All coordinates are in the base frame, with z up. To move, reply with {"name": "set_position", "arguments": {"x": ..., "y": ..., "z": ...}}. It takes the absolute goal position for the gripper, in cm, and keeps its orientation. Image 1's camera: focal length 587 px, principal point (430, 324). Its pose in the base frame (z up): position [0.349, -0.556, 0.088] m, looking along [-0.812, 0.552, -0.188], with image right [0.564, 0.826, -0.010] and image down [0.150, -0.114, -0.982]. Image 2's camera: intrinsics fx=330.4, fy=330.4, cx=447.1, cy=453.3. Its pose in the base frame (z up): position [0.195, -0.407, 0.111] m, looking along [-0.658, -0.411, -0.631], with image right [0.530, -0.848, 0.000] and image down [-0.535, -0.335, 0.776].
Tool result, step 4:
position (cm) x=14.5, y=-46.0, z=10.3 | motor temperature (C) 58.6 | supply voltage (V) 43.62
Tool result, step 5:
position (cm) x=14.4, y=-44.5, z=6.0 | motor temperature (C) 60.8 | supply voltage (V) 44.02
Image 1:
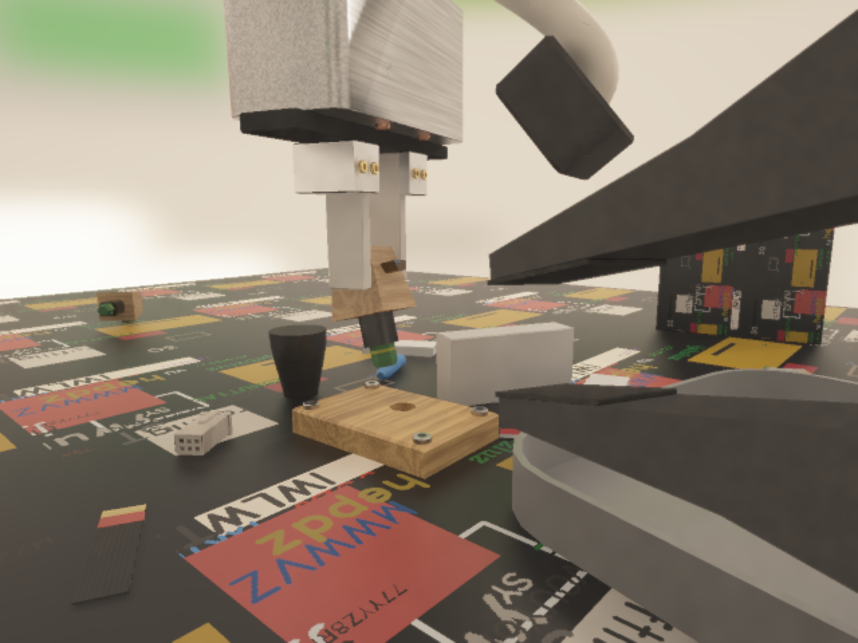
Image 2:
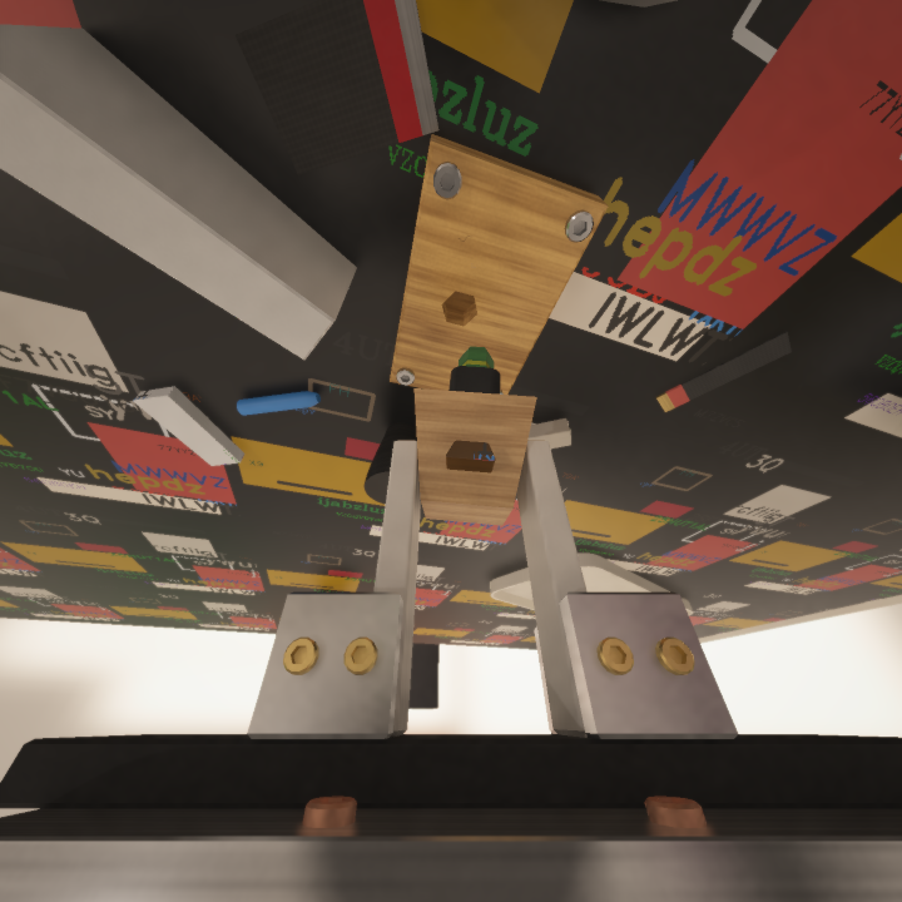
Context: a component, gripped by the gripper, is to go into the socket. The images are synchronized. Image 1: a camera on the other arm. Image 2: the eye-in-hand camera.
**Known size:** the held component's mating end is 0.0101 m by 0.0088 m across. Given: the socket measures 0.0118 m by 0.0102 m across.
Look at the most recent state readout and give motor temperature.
60.8 C
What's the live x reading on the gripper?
14.4
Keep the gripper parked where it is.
{"name": "set_position", "arguments": {"x": 14.4, "y": -44.5, "z": 6.0}}
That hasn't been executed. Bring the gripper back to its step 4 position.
{"name": "set_position", "arguments": {"x": 14.5, "y": -46.0, "z": 10.3}}
